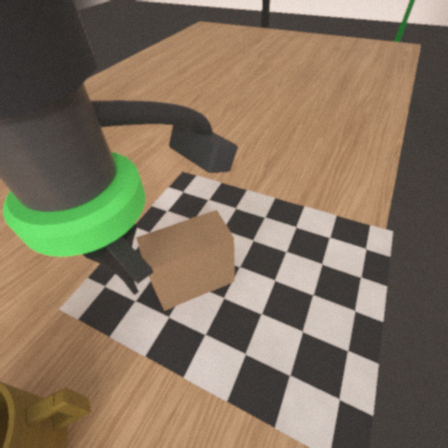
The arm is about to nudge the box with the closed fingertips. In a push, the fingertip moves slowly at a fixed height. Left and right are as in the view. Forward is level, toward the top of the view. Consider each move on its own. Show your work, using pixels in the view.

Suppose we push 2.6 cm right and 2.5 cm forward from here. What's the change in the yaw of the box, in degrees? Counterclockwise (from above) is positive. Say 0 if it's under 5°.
Center of mass: (190, 261)
Path: (133, 289) to (164, 266)
Looking along the push, its line passes 0.1 cm right of the center of mass.
That leaves almost no lever to turn it.
Answer: 0

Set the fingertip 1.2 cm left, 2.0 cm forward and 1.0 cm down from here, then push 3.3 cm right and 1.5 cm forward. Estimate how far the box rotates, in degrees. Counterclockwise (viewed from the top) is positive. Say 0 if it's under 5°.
Center of mass: (190, 261)
Path: (128, 276) to (163, 263)
The line of the push goes through the center of mass.
That leaves almost no lever to turn it.
Answer: 0

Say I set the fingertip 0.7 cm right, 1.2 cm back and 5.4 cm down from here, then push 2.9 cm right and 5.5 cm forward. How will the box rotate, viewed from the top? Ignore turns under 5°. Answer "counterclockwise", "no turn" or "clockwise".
Center of mass: (190, 261)
Path: (151, 324) to (184, 278)
Looking along the push, its line passes 0.7 cm left of the center of mass.
Pushing on the left turns it clockwise.
Answer: clockwise

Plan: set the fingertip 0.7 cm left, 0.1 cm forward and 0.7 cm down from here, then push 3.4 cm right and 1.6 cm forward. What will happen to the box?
Center of mass: (190, 261)
Path: (129, 292) to (167, 277)
Looking along the push, its line passes 1.9 cm right of the center of mass.
Pushing on the right turns it counterclockwise.
Answer: It slides, and turns counterclockwise by about 10° (seen from above).

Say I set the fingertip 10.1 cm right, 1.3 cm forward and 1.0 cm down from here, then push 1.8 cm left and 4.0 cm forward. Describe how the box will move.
Center of mass: (190, 261)
Path: (240, 280) to (222, 248)
Looking along the push, its line passes 3.6 cm right of the center of mass.
Pushing on the right turns it counterclockwise.
Answer: It slides, and turns counterclockwise by about 20° (seen from above).
